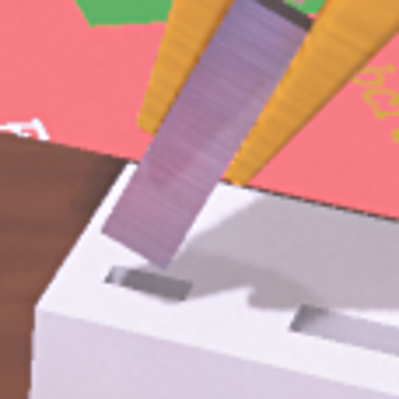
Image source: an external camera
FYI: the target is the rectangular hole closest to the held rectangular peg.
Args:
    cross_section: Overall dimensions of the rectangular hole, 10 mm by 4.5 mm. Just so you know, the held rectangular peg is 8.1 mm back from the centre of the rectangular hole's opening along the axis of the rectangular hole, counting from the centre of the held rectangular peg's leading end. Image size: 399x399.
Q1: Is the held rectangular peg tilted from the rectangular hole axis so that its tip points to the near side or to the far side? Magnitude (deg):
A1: 7° to the far side
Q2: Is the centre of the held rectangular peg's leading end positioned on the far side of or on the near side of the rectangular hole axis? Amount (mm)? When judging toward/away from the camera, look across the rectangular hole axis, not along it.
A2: 5.2 mm to the near side
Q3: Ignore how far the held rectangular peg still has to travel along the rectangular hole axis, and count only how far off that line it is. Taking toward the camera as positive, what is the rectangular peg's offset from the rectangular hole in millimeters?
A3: 5.2 mm
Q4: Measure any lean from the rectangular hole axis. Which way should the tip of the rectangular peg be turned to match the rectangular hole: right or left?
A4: Right
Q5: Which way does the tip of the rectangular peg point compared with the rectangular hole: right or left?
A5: Left
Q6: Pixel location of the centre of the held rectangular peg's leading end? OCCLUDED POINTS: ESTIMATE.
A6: (135, 244)
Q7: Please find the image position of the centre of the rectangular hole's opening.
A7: (148, 282)
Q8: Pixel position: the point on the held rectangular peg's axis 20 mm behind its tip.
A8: (210, 118)
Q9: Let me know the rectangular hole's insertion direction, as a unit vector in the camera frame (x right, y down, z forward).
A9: [-0.01, 0.93, 0.36]
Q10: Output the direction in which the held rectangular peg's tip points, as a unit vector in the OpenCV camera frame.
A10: [-0.35, 0.80, 0.49]
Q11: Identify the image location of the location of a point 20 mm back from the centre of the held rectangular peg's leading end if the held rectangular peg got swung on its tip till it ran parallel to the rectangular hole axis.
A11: (146, 91)
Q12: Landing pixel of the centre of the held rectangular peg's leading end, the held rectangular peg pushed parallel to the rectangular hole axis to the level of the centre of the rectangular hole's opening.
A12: (131, 304)
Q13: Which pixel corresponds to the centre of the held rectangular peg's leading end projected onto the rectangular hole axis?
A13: (152, 222)
